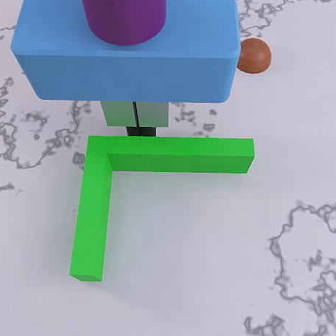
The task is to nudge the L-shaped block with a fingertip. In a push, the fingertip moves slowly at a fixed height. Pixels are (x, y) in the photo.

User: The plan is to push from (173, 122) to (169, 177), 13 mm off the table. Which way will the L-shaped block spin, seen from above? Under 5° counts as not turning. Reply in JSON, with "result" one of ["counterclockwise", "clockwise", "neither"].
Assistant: {"result": "clockwise"}

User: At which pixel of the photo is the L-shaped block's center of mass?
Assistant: (140, 179)

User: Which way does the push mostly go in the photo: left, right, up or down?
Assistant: down
